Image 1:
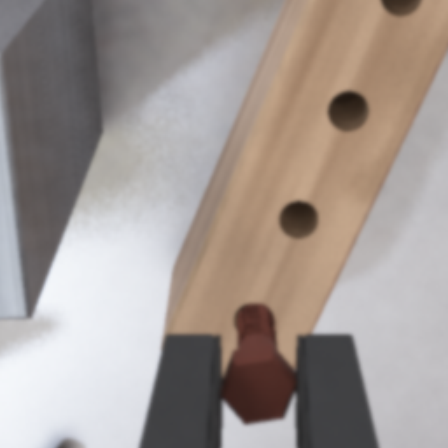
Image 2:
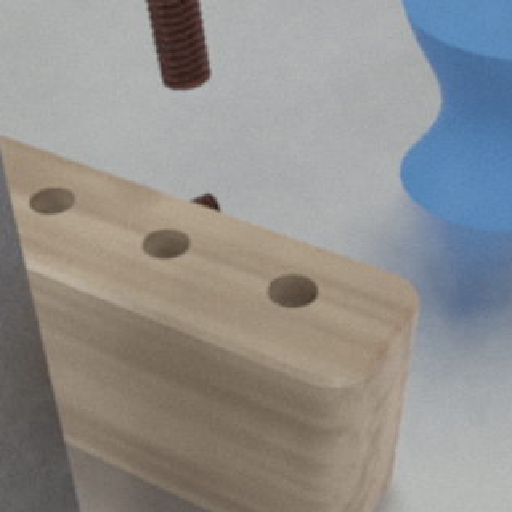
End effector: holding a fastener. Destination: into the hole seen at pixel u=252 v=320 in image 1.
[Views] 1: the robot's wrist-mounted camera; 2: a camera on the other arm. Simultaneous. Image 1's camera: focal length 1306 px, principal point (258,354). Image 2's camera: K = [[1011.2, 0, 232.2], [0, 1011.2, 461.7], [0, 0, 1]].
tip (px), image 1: (256,320)
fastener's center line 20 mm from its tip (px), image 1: (257,360)
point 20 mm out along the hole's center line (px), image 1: (252,368)
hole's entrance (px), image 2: (292,291)
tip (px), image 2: (186,78)
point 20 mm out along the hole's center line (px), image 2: (296,163)
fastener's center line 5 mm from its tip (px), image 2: (179,37)
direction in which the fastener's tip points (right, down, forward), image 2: [0.13, 0.66, 0.74]
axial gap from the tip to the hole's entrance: 30.0 mm
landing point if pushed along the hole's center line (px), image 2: (198,280)
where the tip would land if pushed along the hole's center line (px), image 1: (255,252)
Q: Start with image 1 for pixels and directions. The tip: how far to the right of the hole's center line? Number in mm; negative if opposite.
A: 0.6
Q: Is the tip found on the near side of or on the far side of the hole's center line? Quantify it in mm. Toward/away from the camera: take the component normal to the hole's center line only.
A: near side, 13.2 mm
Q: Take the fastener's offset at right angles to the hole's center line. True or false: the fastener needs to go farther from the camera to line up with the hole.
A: True
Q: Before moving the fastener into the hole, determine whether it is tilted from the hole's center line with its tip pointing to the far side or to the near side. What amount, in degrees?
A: far side, 6.7°
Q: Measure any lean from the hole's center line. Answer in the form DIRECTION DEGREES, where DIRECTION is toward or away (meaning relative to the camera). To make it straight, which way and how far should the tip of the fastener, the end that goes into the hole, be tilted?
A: toward 6.7
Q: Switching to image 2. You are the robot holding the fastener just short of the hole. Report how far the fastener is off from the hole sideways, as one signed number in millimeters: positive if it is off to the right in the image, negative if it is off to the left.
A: -13.0 mm
